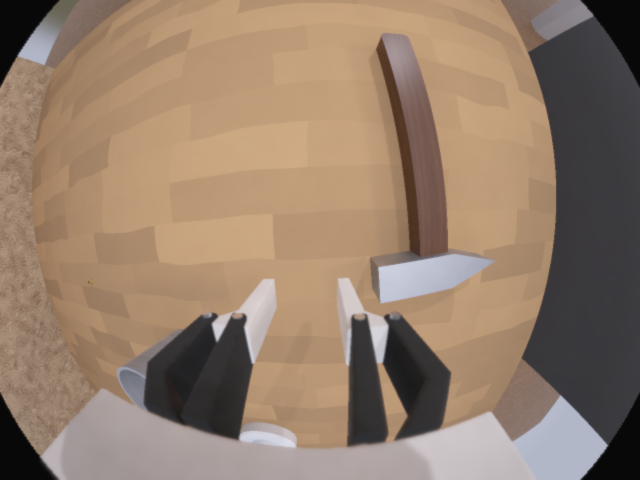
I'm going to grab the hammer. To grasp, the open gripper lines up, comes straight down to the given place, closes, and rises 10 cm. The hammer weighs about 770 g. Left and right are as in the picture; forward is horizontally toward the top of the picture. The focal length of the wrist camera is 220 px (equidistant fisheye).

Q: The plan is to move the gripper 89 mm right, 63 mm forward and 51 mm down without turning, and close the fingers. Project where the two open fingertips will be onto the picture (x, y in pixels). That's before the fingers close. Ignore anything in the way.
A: [391, 196] and [432, 198]

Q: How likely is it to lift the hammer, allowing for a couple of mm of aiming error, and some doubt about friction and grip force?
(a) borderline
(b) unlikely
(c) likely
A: b

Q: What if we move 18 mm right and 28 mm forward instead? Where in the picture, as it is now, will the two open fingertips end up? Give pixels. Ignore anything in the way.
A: [302, 252] and [367, 251]

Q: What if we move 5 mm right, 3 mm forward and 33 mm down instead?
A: [289, 272] and [340, 272]

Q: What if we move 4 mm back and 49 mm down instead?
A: [286, 274] and [332, 274]

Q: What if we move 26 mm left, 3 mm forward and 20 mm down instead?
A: [247, 277] and [299, 278]
